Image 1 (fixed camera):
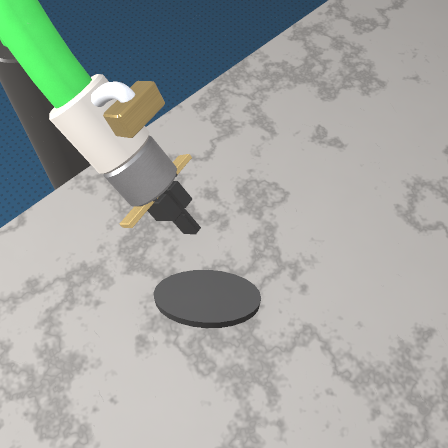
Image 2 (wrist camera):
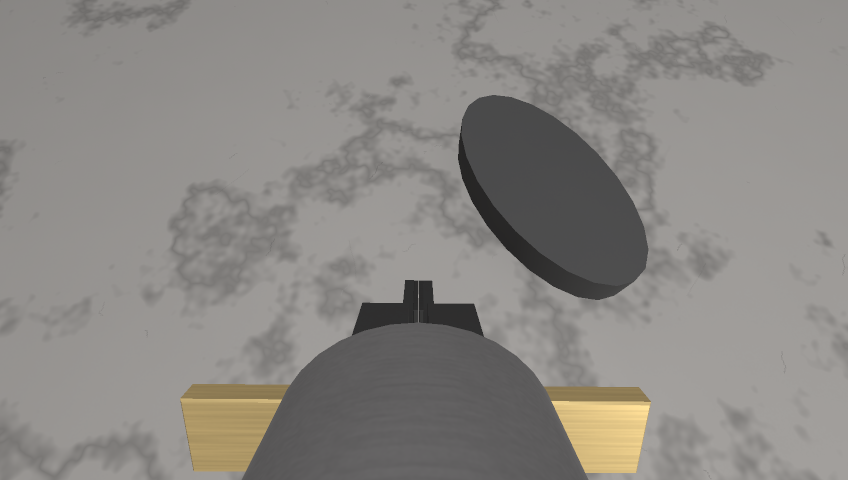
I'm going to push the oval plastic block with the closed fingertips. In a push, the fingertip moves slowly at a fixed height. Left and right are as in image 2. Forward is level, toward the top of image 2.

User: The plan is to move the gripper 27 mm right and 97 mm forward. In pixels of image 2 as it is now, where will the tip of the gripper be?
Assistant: [474, 114]

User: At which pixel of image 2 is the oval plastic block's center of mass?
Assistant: [541, 189]

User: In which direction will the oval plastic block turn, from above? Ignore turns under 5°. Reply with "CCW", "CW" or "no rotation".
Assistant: CW
